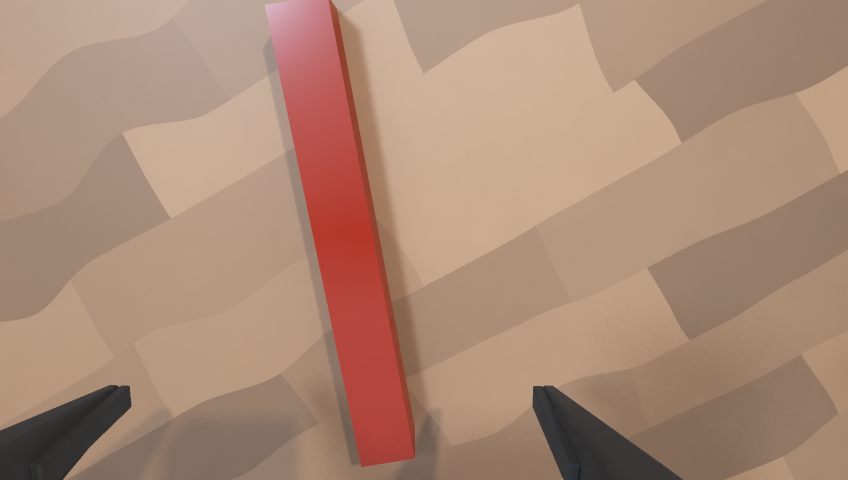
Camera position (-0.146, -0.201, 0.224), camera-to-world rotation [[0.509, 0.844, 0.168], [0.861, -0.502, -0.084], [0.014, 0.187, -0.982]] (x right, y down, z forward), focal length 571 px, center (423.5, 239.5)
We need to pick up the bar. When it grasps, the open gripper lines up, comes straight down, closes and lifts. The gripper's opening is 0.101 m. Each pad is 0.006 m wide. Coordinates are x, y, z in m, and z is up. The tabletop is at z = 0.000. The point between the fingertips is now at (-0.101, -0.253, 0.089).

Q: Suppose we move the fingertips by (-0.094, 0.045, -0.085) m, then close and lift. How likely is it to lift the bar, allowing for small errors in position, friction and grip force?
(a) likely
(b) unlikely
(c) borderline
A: a

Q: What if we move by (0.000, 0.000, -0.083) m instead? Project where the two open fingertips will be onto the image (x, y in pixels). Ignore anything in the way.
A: (234, 299) and (490, 300)

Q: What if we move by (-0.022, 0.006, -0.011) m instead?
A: (121, 298) and (504, 299)

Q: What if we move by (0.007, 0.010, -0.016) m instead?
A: (201, 372) and (561, 372)

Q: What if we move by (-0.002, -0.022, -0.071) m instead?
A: (173, 334) and (441, 334)

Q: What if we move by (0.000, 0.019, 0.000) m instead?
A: (193, 359) and (597, 360)

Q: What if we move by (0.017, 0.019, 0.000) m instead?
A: (233, 414) and (629, 414)

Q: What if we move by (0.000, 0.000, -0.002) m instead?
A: (135, 392) and (530, 392)

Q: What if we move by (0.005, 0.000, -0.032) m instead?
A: (190, 361) and (517, 361)
